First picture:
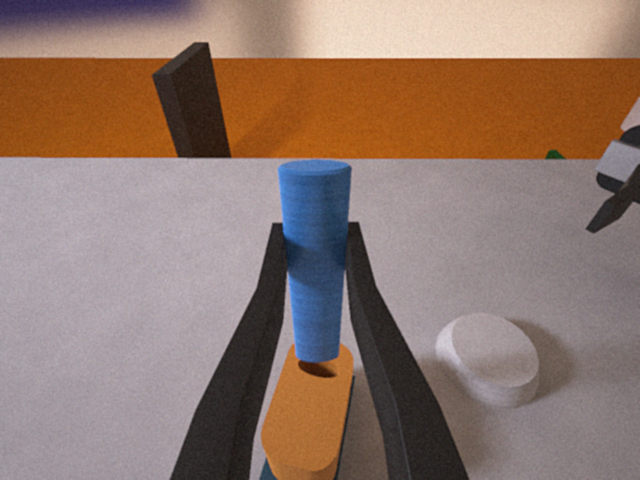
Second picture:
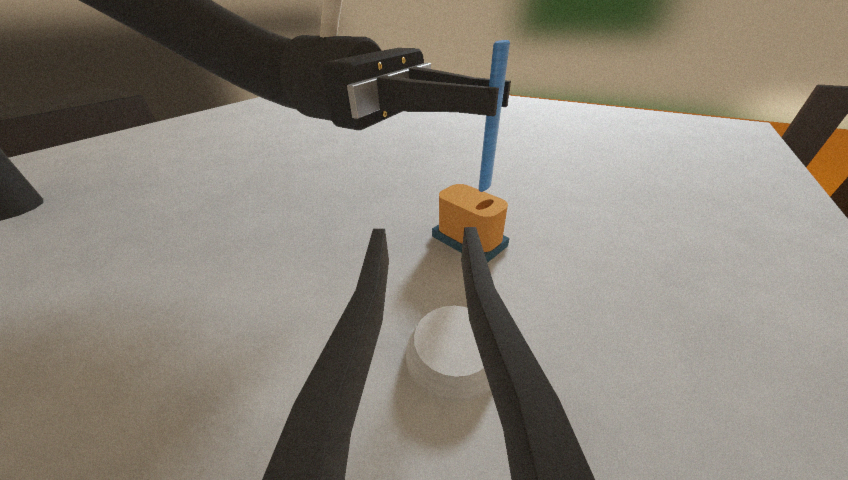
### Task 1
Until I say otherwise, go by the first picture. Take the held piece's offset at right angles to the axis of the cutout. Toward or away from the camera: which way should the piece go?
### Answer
Away from the camera
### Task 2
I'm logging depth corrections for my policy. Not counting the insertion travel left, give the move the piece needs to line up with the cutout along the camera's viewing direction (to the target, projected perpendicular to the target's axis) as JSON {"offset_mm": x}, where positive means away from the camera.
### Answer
{"offset_mm": 1.8}
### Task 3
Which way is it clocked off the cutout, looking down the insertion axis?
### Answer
Counterclockwise
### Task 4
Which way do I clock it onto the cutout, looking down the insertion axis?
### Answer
Clockwise
